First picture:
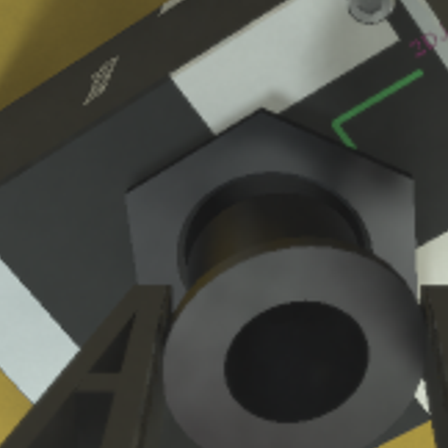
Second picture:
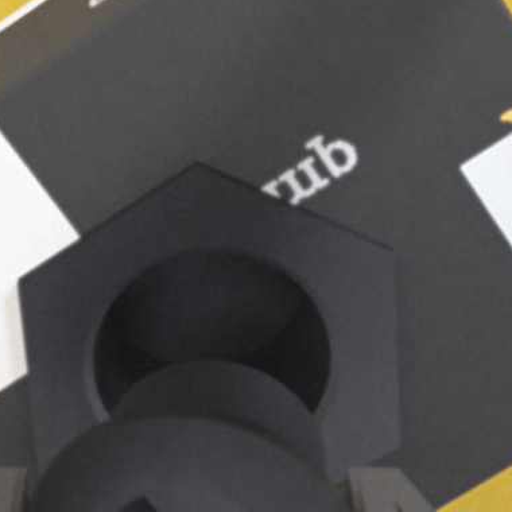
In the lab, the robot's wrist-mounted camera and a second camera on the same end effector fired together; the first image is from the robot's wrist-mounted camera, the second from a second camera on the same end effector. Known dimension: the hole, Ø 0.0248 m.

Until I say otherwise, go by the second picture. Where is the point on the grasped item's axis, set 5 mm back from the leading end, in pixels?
(207, 489)
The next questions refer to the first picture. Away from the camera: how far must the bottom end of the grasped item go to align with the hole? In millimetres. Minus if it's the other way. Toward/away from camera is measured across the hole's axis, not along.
5.0
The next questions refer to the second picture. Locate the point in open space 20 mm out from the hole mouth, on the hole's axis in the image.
(224, 470)
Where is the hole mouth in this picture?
(212, 366)
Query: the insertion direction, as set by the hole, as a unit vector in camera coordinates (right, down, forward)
[-0.03, -0.30, 0.95]
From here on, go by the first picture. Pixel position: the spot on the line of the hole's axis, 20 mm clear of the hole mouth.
(267, 352)
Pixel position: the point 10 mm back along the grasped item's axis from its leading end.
(286, 318)
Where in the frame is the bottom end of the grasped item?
(274, 270)
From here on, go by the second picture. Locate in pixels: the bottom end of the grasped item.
(214, 462)
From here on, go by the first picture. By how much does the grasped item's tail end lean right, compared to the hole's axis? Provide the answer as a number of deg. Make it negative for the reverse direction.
10
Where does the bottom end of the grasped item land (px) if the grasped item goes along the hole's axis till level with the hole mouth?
(277, 227)
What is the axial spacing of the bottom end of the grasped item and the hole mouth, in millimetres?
10.2 mm
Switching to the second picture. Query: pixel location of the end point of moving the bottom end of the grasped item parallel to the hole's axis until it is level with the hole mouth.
(208, 410)
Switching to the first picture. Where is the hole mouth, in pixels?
(274, 259)
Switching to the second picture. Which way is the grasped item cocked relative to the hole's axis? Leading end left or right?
Right
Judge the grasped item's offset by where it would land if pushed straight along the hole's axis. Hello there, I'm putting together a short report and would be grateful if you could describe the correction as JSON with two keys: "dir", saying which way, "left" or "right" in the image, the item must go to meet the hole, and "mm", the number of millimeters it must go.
{"dir": "right", "mm": 0.9}
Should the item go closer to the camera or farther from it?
Closer
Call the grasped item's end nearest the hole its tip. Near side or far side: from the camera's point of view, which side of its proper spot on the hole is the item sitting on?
Far side
